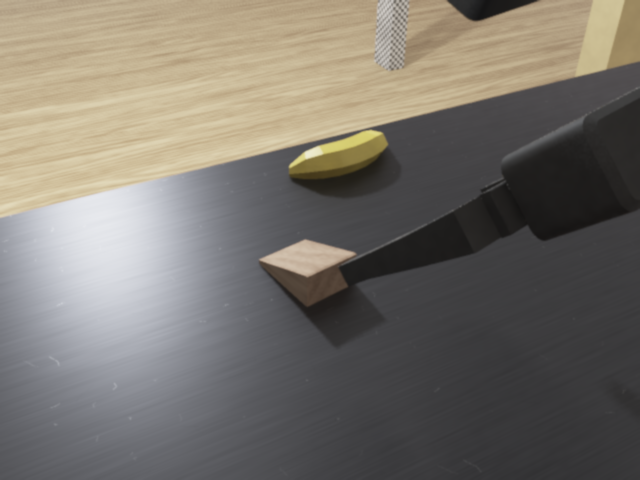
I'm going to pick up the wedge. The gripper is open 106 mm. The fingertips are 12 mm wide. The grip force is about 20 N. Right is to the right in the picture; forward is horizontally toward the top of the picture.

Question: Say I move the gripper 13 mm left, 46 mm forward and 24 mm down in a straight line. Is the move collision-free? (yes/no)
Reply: yes
